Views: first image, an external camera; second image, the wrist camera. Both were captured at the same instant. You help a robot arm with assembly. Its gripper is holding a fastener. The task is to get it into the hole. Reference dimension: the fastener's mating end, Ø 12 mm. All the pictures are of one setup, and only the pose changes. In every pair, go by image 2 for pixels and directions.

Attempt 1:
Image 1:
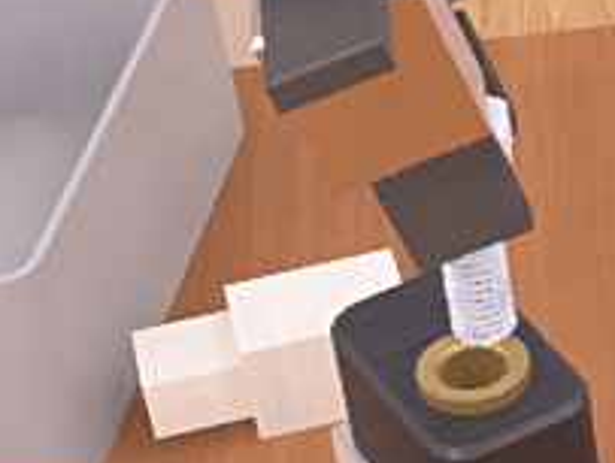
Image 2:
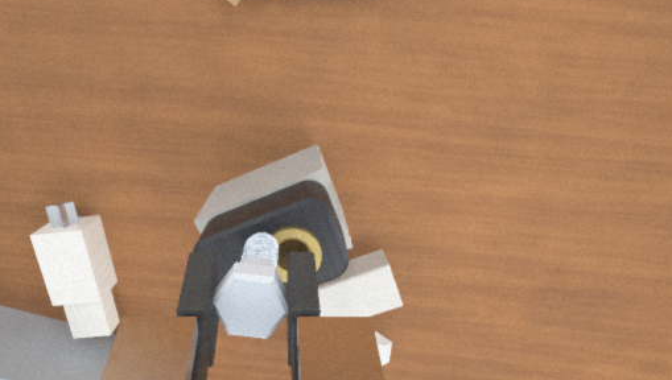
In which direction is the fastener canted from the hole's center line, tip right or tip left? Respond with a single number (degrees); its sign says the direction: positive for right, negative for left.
0
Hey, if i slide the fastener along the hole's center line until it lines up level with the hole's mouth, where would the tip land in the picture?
[261, 247]
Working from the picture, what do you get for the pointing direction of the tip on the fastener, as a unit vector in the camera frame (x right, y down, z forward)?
[0.05, -0.39, 0.92]
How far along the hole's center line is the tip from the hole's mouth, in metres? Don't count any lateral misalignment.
0.000 m

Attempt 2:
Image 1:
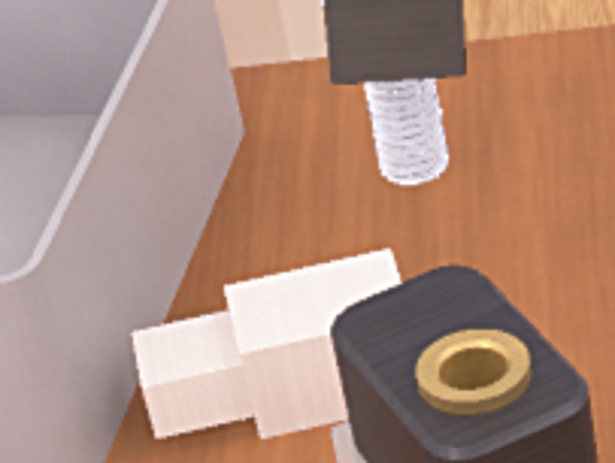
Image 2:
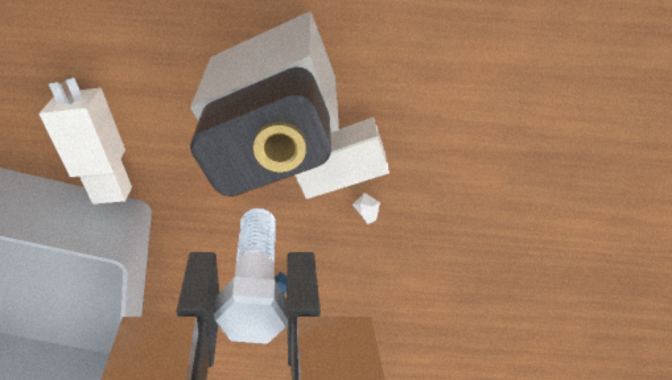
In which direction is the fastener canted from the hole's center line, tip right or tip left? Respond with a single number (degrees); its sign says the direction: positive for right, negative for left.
-2
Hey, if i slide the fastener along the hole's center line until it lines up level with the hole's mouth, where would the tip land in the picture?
[266, 158]
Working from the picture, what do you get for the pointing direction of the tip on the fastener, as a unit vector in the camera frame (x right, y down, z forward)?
[0.02, -0.68, 0.73]
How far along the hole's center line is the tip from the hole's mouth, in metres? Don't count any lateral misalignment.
0.040 m

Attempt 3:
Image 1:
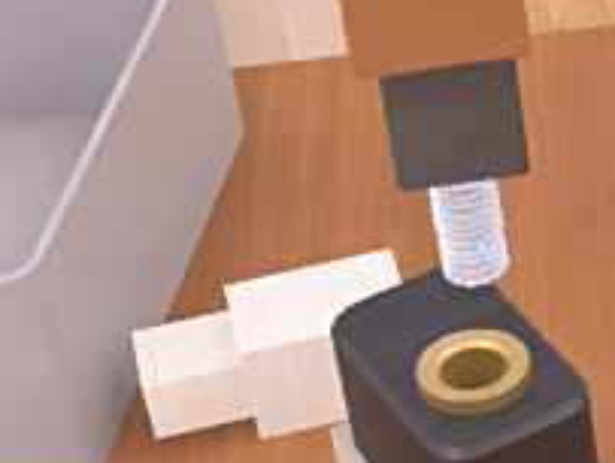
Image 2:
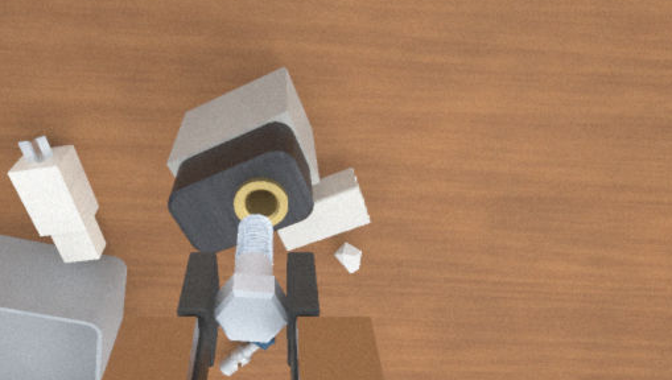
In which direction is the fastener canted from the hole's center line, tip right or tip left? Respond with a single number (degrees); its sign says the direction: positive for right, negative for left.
0
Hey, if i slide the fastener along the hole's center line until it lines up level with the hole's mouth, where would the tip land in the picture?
[257, 197]
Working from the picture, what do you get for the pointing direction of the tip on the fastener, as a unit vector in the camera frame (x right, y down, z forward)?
[0.00, -0.62, 0.79]
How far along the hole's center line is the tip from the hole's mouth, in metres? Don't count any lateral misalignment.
0.020 m
